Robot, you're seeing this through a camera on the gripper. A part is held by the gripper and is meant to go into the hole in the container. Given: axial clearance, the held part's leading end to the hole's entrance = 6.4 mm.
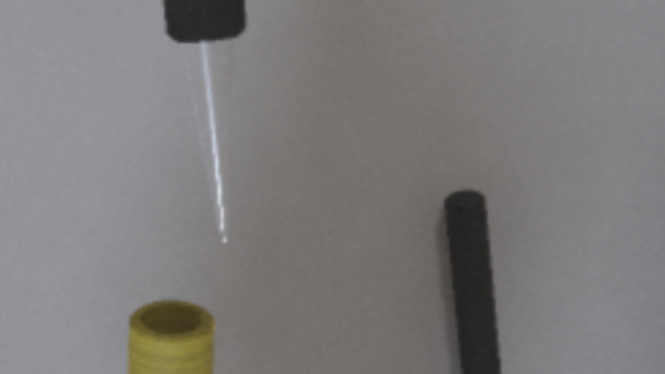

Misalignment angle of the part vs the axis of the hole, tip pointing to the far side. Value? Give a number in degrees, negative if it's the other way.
-7
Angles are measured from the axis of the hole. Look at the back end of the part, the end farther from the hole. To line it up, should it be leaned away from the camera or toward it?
Toward it
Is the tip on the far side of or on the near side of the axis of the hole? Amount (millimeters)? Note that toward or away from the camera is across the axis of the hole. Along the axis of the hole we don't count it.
far side, 11.2 mm
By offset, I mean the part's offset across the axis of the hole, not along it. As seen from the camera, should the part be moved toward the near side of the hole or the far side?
near
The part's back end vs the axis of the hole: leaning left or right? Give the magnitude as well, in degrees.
left, 7 degrees
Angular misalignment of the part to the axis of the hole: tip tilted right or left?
right
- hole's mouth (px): (171, 318)
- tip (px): (224, 239)
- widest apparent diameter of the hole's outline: 63 px
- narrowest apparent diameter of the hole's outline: 30 px
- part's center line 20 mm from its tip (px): (212, 94)
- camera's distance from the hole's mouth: 14.6 cm
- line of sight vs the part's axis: 73 degrees
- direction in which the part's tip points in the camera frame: [0.09, 0.98, 0.19]
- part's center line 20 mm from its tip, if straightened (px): (230, 98)
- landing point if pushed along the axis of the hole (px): (223, 281)
